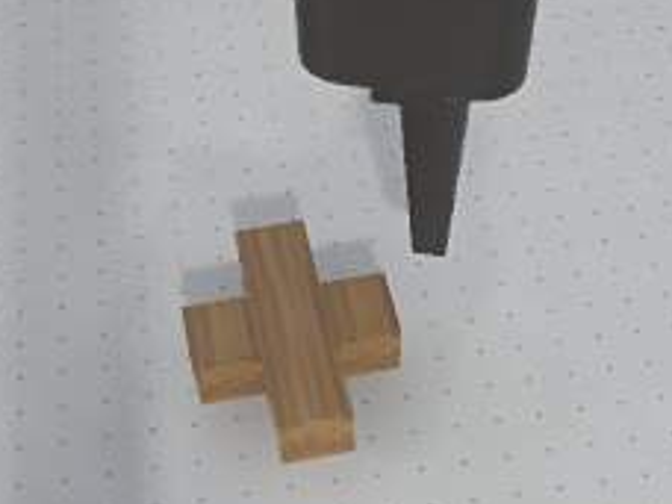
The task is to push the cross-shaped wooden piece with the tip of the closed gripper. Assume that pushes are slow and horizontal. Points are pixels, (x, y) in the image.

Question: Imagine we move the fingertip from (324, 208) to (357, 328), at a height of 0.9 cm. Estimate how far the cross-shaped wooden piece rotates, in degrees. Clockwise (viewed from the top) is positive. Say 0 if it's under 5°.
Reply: 21
